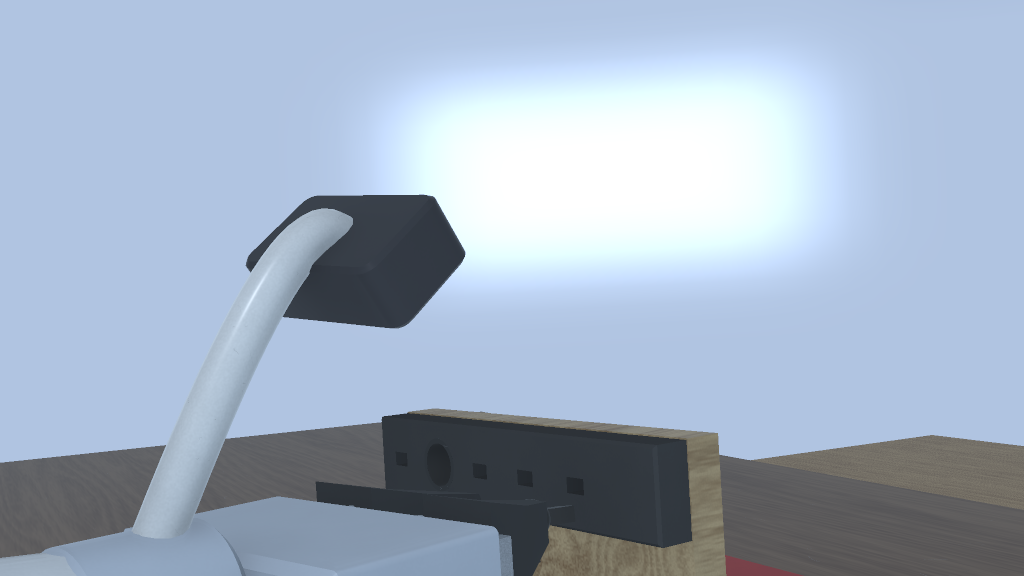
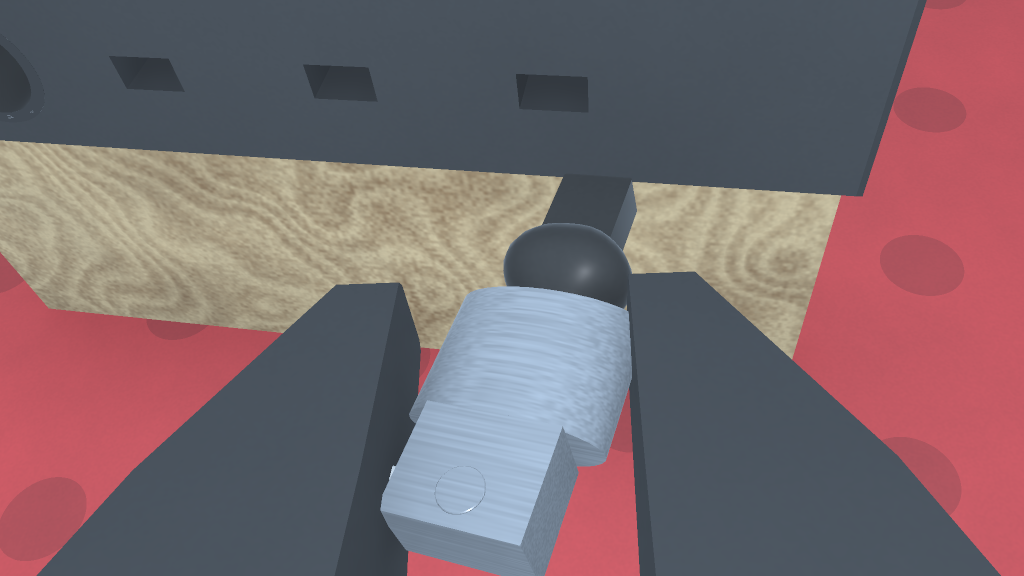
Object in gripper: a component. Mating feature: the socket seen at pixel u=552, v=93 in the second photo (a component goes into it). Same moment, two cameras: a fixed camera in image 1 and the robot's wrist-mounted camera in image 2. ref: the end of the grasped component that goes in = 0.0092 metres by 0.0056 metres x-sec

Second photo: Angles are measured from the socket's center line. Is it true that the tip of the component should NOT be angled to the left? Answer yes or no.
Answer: no

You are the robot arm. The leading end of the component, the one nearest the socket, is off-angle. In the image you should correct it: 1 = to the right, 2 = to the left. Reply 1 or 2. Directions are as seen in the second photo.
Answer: 2

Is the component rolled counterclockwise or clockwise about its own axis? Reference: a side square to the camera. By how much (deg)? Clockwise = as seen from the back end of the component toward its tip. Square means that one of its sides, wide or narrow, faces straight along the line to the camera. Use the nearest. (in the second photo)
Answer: Counterclockwise, 24 degrees

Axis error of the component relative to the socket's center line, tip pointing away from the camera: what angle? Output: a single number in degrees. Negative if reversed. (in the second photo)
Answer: -1

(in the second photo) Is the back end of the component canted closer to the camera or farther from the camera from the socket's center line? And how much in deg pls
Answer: Farther, 1 degree

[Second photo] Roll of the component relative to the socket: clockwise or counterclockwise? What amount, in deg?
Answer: Counterclockwise, 8 degrees

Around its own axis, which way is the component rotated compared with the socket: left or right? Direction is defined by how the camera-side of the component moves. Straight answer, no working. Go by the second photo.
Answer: Left

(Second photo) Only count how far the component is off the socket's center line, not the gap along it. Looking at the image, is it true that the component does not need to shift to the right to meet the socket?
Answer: Yes

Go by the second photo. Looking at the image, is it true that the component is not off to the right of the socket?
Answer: No

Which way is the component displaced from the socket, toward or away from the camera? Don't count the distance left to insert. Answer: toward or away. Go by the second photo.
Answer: away

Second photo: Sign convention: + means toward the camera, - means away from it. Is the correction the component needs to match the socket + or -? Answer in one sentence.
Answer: The correction is +.

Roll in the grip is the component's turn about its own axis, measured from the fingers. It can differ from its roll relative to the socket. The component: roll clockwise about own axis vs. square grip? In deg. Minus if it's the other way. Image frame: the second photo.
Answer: -8
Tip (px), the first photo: (568,513)
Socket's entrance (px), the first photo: (575,486)
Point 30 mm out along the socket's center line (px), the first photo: (509,498)
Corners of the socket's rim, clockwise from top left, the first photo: (566,476), (583,479), (584,495), (567,492)
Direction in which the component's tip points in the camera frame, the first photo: [0.89, -0.04, 0.46]
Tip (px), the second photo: (601,190)
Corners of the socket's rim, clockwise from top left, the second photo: (515,73), (587,77), (588,112), (519,109)
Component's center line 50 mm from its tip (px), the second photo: (462,538)
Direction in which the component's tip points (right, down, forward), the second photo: [0.33, -0.75, 0.57]
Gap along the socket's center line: 10.1 mm
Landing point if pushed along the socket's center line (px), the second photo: (610,138)
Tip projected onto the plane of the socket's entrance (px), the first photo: (590,509)

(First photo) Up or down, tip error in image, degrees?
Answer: Down 3°

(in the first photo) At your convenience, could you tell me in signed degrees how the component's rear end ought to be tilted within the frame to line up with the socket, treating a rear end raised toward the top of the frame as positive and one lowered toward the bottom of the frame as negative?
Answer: -3°

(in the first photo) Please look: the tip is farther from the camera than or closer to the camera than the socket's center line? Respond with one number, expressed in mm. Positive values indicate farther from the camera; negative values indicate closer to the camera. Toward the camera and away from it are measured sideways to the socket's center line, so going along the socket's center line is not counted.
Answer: -5.8

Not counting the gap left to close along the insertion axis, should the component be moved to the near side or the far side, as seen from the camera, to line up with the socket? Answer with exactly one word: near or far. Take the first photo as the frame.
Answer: far
